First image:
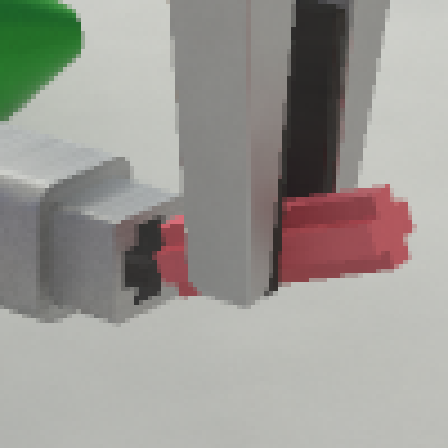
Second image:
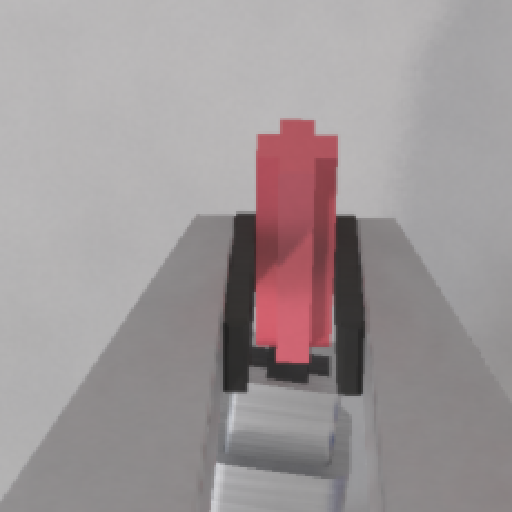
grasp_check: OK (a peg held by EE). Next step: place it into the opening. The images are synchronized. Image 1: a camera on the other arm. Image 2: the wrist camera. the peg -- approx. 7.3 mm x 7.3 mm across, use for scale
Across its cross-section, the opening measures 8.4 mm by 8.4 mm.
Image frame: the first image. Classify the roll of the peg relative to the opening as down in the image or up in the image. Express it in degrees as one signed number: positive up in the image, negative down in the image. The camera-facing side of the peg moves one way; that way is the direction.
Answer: -3

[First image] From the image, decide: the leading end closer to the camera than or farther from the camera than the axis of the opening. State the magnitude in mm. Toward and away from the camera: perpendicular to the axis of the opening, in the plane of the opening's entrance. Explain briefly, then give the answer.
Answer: The first image: leading end at (178, 256), opening at (149, 259)
The second image: leading end at (293, 334), opening at (288, 361)
Let g be the gap along the axis, d the offset away from the first image's camera, and s the offset downward in the first image
s ≈ -1.1 mm
In the first image it looks 2.7 mm out along the axis: 0.82 g + 0.58 d = 2.7
In the second image it looks 0.1 mm across the axis (right is positive): -0.9 d + 0.43 s = 0.1
Solving: g = 3.7 mm, d = -0.6 mm
Answer: Closer, 0.6 mm

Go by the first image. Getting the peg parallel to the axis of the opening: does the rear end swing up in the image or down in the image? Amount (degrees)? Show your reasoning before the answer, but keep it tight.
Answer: Leading end at (178, 256)
20 mm back along its center line: (350, 232)
If it were straight, that would be at (347, 308)
The difference has a component of 73.3 px up in the image
At about 10.69 px/mm, that's 73.3 / 10.69 = 6.9 mm
Its rear end leans asin(6.9 / 20) = 20° that way, so its leading end points down in the image
Answer: Down, 20 deg

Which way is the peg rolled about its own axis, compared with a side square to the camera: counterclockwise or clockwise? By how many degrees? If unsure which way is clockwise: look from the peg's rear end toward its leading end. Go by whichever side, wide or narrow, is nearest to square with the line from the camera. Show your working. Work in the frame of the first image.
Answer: Across its leading end, its midline runs from (168, 221) to (189, 292)
Square to the camera, that would run from (173, 219) to (184, 294)
So it's rolled about 15° counterclockwise
Answer: Counterclockwise, 15 deg
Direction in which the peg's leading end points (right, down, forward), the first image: [-0.79, 0.14, 0.60]
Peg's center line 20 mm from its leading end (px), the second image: (296, 183)
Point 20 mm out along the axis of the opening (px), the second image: (315, 177)
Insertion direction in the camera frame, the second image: [-0.12, 0.95, 0.30]
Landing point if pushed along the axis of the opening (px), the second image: (288, 367)
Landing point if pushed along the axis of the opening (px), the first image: (149, 247)

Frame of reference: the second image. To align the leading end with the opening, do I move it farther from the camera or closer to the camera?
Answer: Farther
